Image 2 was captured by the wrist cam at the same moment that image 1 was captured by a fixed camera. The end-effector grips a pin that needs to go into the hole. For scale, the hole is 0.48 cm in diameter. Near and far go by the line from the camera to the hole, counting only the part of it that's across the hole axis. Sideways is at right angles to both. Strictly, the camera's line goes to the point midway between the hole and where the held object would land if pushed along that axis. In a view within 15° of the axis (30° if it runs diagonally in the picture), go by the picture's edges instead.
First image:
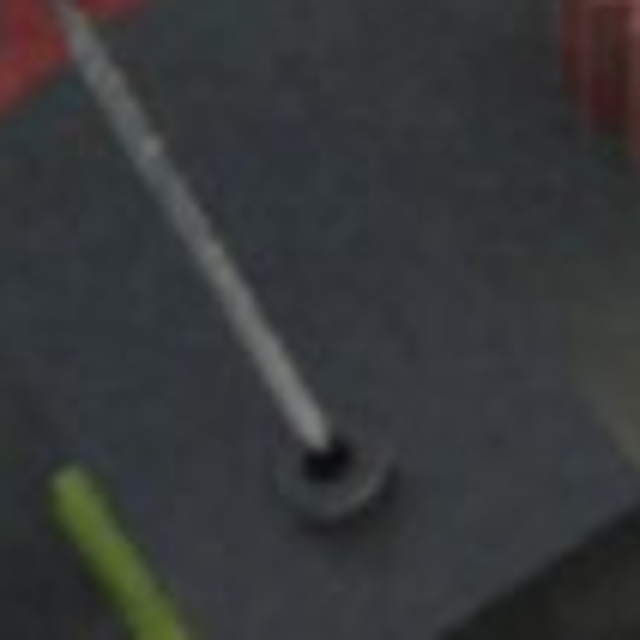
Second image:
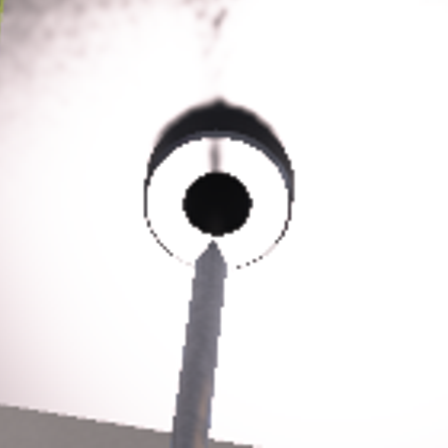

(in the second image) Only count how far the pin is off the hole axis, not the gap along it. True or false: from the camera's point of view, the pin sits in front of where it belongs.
False

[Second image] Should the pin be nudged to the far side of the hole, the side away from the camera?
No

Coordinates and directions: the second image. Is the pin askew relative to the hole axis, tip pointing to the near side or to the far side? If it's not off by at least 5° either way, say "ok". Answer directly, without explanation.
ok
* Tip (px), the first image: (324, 450)
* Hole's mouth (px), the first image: (327, 461)
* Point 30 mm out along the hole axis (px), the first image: (190, 231)
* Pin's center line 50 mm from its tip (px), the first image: (84, 48)
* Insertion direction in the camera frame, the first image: [0.24, 0.64, 0.74]
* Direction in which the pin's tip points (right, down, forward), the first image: [0.24, 0.63, 0.74]
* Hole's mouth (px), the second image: (217, 204)
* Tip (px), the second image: (213, 241)
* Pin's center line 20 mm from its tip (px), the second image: (193, 412)
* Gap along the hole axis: 3 mm
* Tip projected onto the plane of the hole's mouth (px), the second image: (216, 221)
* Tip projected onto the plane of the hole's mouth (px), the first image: (336, 470)
